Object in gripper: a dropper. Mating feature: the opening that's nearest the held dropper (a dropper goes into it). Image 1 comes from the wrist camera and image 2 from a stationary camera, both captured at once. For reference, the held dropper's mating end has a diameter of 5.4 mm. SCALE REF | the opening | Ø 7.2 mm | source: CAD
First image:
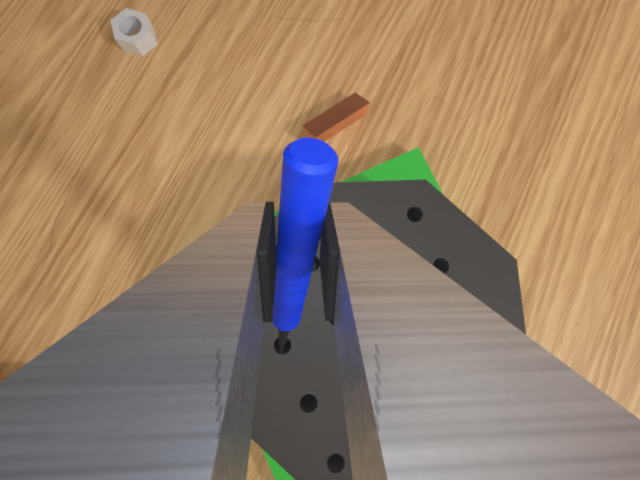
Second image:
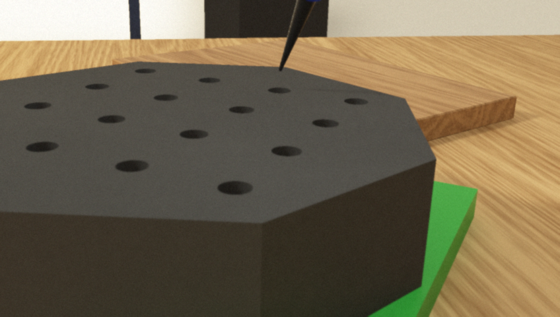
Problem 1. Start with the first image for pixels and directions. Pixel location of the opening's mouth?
[282, 345]
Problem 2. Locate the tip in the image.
[281, 349]
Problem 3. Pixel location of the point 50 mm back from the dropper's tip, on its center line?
[291, 285]
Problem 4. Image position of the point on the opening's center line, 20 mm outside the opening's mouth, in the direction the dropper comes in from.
[279, 357]
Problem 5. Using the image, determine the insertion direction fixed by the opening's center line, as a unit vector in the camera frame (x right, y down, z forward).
[-0.07, 0.12, 0.99]
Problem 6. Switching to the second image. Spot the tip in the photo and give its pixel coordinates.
[280, 70]
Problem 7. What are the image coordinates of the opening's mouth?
[279, 90]
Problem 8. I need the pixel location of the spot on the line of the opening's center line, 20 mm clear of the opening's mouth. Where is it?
[281, 25]
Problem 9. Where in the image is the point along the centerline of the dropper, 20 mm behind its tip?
[299, 18]
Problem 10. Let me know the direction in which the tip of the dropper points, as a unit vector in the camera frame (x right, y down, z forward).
[-0.28, 0.65, 0.71]
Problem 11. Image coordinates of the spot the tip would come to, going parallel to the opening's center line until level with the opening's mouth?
[279, 90]
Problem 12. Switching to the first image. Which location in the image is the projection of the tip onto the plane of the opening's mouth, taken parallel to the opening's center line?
[282, 345]
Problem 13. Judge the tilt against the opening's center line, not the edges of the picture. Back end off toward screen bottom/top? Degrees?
Toward screen top, 30°
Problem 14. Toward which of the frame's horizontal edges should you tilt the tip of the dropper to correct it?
Toward the top edge
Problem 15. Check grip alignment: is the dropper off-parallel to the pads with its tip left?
yes
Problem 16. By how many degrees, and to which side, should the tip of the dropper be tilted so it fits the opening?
5° to the right
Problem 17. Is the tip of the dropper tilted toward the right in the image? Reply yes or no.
no
